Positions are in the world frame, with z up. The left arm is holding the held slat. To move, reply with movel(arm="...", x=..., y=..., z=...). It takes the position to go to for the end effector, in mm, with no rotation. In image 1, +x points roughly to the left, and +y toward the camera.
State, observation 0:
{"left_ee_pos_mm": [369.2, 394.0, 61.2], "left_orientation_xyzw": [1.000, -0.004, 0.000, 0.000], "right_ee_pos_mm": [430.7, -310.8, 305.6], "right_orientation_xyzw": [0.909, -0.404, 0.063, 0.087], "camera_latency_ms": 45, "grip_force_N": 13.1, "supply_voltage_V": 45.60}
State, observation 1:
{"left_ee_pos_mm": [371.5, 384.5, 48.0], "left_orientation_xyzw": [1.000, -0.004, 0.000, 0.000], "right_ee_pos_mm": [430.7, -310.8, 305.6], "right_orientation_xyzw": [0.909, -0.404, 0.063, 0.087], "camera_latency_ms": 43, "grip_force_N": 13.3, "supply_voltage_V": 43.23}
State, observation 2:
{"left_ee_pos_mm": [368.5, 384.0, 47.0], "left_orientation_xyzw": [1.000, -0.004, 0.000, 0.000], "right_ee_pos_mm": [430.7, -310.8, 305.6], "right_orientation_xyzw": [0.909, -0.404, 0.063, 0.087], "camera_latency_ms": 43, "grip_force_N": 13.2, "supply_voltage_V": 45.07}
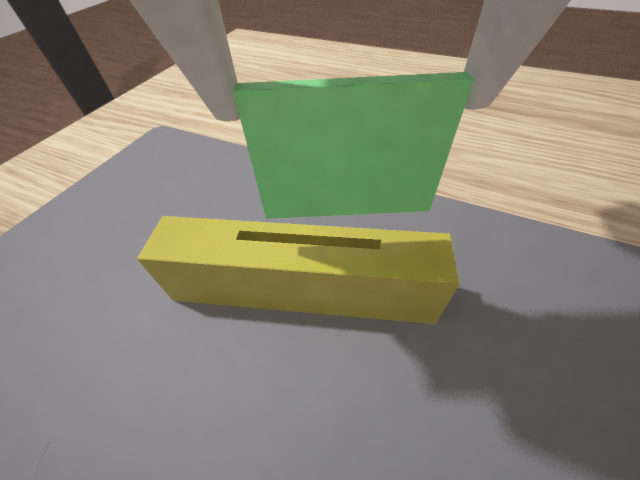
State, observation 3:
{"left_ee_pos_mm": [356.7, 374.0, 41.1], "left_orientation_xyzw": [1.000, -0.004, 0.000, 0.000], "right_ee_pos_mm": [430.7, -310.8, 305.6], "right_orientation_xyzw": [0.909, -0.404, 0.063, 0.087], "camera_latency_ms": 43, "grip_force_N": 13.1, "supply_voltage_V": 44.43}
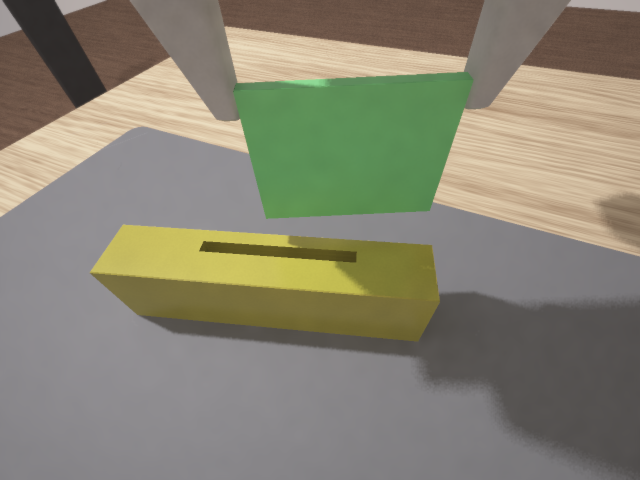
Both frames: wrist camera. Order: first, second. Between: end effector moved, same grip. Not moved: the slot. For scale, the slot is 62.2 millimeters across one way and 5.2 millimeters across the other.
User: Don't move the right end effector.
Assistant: movel(arm="right", x=430.7, y=-310.8, z=305.6)
